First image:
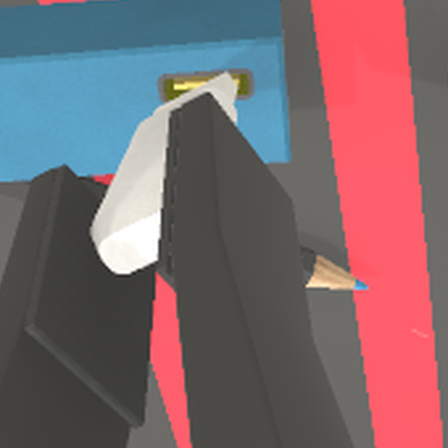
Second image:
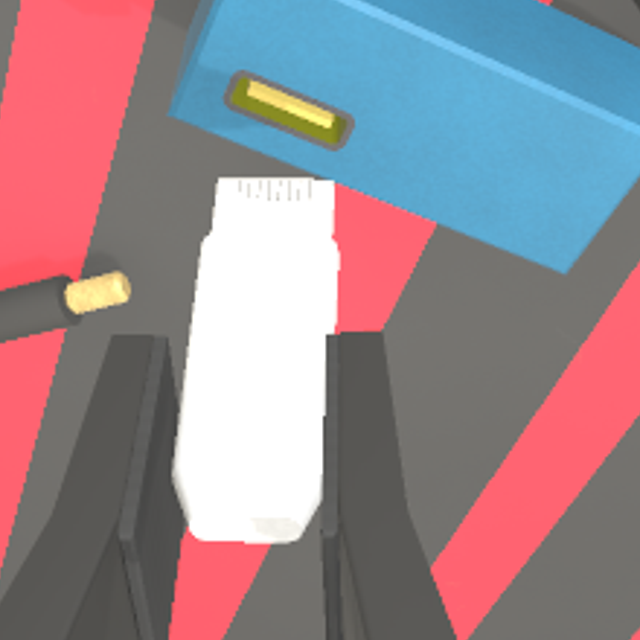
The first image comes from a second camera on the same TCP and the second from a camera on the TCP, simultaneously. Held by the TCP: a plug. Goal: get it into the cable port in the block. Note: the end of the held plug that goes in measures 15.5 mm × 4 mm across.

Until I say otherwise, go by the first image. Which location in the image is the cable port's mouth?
[206, 86]

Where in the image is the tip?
[196, 99]

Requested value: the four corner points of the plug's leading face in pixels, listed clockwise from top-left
[154, 109], [227, 70], [239, 89], [165, 127]

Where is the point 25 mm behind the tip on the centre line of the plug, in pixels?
[174, 158]

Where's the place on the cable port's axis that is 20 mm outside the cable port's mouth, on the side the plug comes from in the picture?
[201, 143]

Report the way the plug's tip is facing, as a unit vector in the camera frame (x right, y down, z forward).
[0.08, -0.47, 0.88]

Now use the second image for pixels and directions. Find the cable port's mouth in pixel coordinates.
[289, 111]

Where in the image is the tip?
[276, 188]

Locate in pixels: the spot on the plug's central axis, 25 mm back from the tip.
[262, 336]

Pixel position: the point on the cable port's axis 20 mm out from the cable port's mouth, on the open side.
[278, 199]

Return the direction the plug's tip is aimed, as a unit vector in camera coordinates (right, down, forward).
[0.02, -0.84, 0.54]

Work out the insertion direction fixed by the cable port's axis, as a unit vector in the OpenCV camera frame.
[0.03, -0.73, 0.68]

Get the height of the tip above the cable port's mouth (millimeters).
12

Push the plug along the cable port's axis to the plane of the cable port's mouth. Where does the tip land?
[283, 137]

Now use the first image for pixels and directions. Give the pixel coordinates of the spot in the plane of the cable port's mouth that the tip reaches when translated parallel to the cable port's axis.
[199, 67]

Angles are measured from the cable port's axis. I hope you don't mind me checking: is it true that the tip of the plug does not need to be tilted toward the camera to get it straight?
No

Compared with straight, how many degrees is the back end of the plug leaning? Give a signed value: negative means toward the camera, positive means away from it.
-8°

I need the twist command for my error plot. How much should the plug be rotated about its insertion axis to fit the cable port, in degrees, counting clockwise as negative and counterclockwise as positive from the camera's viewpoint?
-26°

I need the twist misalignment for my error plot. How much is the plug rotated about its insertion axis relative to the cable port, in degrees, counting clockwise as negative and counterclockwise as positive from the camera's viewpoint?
26°

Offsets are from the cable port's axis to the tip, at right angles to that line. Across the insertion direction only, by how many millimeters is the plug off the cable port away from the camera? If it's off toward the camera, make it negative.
-4 mm

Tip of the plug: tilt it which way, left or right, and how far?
6° to the left

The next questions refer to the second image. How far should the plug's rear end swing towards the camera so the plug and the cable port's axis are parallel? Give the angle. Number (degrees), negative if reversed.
10
